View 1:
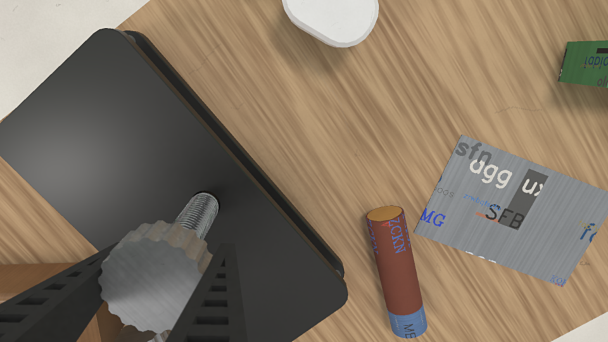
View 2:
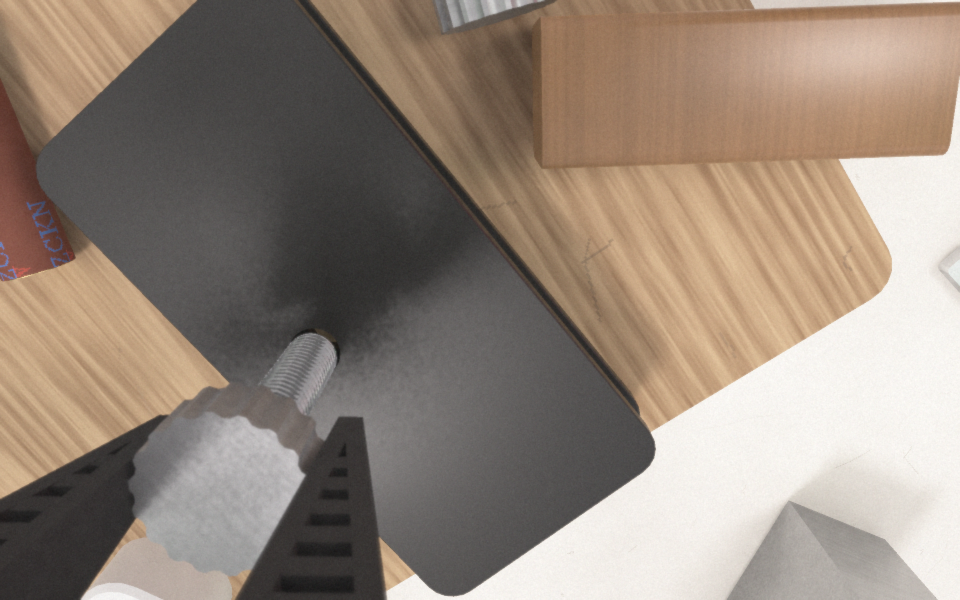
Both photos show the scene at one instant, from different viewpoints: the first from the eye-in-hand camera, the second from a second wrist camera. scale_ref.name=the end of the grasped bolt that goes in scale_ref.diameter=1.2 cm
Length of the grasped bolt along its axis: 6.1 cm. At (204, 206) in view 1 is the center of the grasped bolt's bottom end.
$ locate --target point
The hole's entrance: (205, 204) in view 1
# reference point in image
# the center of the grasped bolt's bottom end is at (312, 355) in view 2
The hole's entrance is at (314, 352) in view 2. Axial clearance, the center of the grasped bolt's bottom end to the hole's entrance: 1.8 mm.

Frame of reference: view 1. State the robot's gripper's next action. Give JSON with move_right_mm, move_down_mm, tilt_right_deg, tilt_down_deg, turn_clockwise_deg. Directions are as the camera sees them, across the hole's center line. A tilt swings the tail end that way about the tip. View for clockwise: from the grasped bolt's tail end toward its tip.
{"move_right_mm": 0.0, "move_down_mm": 0.1, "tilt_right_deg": 0, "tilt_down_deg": 0, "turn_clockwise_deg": 0}
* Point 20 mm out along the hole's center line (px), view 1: (192, 223)
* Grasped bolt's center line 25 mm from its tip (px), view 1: (188, 231)
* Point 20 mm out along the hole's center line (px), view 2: (293, 386)
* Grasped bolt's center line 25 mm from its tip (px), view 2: (284, 399)
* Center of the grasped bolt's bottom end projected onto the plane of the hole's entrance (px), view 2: (314, 353)
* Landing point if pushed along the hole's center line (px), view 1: (205, 204)
